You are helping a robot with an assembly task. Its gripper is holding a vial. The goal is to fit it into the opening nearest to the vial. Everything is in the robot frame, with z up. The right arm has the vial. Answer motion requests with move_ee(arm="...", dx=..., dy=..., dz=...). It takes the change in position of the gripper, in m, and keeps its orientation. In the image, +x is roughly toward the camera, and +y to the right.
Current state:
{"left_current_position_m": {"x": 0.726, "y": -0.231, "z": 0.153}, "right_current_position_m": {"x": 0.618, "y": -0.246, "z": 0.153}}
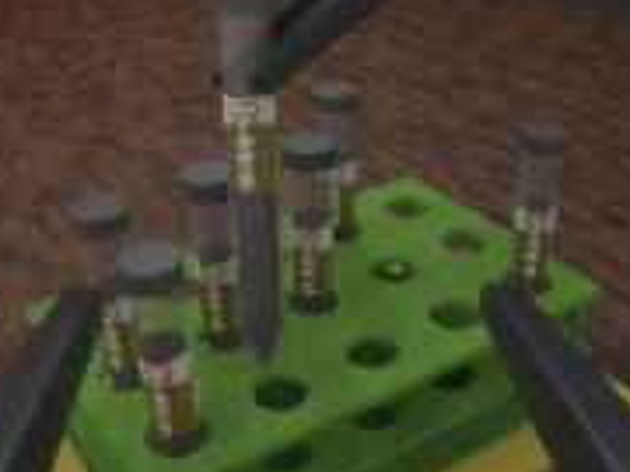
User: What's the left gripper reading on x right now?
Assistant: 0.726 m

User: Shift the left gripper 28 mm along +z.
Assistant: move_ee(arm="left", dx=0.000, dy=0.000, dz=0.028)
